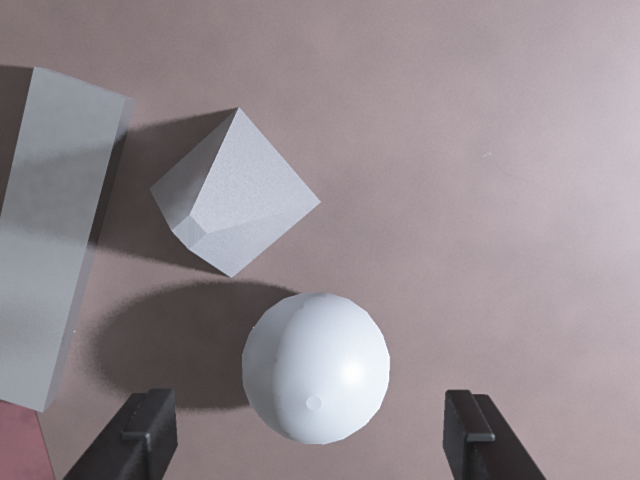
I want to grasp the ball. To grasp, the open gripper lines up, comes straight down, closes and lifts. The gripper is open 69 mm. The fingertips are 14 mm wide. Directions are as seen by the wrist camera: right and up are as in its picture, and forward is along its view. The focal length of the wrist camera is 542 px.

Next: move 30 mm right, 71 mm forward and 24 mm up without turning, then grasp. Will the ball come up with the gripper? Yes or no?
No

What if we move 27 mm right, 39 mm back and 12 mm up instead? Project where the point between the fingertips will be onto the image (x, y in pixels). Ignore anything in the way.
(452, 421)

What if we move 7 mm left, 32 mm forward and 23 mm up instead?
(289, 312)
